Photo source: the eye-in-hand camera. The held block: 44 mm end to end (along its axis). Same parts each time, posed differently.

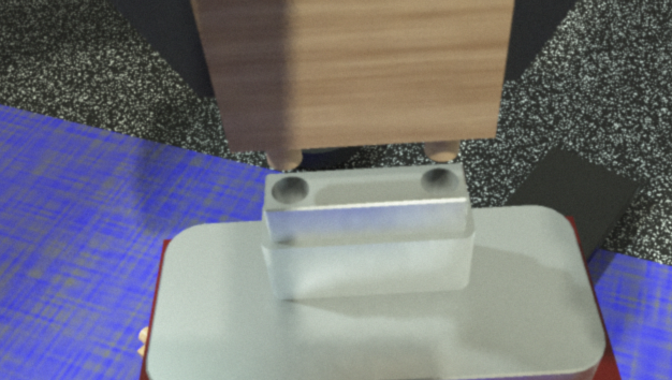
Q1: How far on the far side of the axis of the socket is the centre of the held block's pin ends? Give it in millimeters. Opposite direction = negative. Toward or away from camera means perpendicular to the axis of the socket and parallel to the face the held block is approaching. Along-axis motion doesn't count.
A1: 0
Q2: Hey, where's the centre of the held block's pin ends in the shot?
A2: (363, 156)
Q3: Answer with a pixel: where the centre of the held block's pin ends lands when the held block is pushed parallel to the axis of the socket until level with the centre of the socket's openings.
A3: (365, 185)
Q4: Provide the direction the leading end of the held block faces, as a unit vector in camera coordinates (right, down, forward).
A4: [0.03, 0.62, 0.79]

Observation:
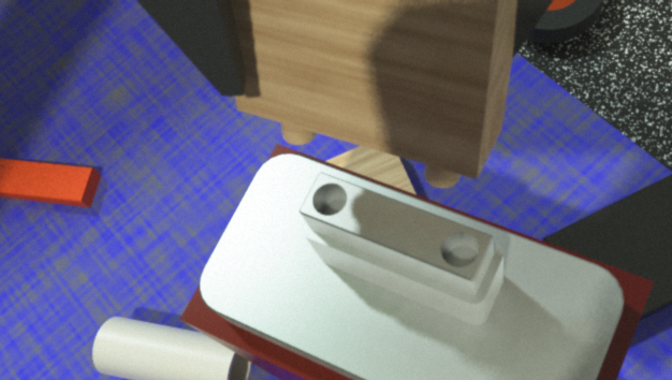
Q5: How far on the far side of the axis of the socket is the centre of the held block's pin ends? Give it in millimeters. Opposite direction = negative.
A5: 8
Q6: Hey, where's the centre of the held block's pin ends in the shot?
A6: (368, 155)
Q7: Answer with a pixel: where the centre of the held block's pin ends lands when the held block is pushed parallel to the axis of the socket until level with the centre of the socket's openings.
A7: (380, 188)
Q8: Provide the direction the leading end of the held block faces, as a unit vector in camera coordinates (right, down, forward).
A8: [0.03, 0.62, 0.79]

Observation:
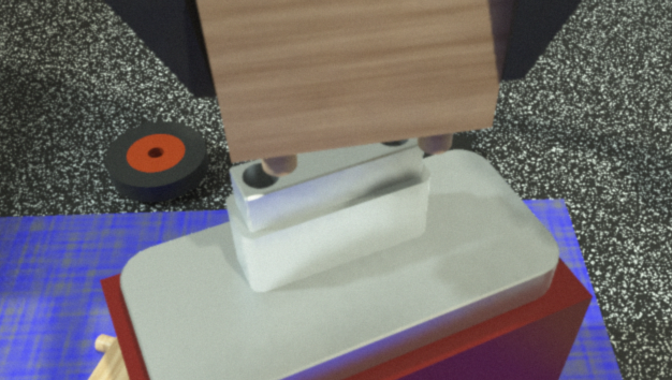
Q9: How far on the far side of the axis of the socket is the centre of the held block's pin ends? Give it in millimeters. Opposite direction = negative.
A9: -10
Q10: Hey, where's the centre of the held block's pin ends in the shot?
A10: (358, 155)
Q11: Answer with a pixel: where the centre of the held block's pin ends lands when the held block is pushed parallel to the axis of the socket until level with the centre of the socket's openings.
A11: (358, 186)
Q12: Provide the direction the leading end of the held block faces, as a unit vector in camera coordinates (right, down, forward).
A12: [0.00, 0.61, 0.80]

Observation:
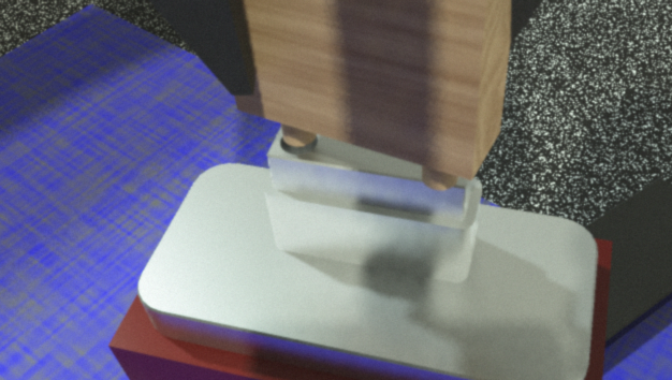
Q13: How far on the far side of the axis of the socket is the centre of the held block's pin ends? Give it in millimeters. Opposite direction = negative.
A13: -4
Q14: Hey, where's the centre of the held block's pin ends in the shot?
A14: (367, 158)
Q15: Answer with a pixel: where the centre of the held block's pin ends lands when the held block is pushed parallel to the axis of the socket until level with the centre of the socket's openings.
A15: (368, 167)
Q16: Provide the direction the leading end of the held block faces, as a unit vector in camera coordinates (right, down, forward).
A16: [0.05, 0.64, 0.77]

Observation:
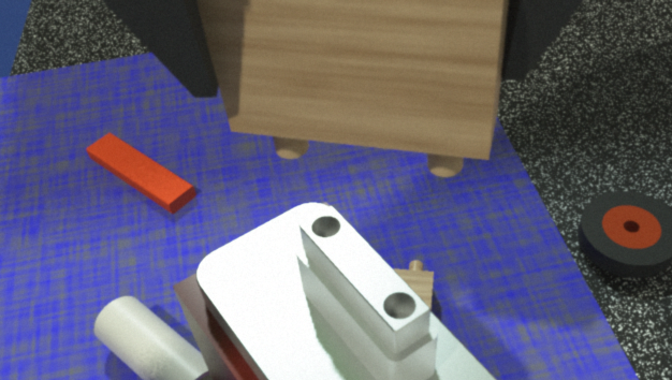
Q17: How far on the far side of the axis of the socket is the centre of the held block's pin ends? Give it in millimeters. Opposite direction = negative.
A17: -5
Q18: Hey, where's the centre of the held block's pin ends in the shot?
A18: (367, 158)
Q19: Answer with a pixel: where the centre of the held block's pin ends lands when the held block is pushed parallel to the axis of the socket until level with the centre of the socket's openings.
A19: (373, 279)
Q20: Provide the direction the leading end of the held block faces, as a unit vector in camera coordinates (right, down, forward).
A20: [0.06, 0.64, 0.77]

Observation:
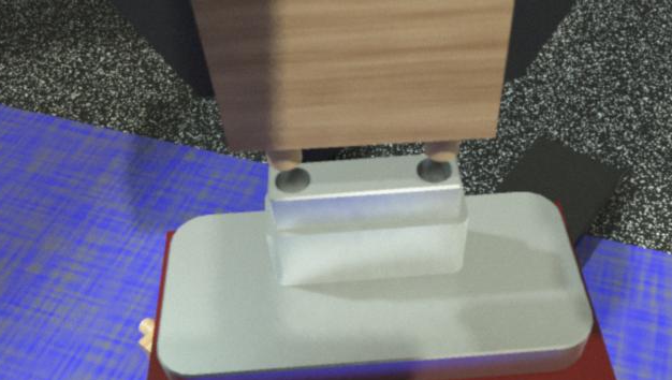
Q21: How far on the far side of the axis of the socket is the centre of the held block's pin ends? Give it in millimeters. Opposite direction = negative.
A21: -7
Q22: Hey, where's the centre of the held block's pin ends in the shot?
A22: (363, 156)
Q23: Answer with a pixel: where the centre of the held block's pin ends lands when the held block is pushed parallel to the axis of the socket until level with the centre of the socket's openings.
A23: (365, 199)
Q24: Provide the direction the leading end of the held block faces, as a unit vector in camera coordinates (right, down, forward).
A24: [0.03, 0.62, 0.79]

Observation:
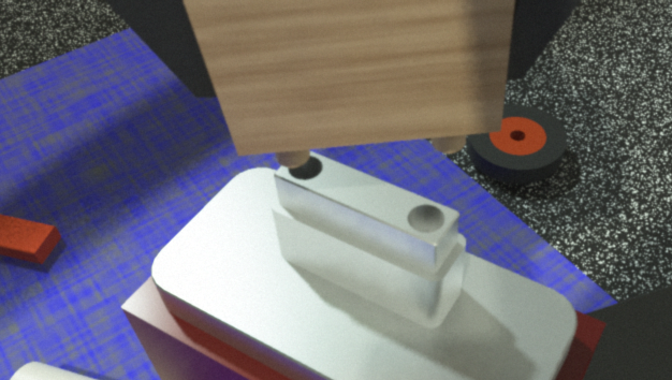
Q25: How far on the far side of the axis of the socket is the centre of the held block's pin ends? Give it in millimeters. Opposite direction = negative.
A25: -3
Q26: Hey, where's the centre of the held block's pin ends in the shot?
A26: (370, 149)
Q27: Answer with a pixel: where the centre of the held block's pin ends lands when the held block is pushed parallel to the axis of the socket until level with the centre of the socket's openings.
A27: (373, 201)
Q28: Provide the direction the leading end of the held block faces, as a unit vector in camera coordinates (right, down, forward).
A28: [0.08, 0.54, 0.84]

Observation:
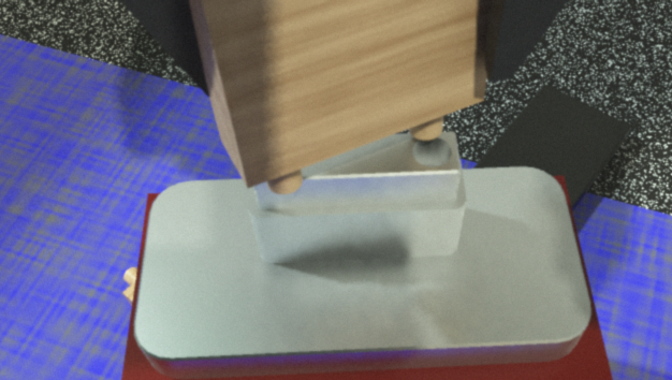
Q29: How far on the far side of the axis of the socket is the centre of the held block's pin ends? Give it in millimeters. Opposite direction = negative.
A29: -2
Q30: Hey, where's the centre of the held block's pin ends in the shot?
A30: (357, 156)
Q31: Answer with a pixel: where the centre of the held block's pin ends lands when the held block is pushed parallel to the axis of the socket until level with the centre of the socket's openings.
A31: (357, 163)
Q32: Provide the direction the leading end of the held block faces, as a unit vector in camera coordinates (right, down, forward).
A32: [0.03, 0.62, 0.79]
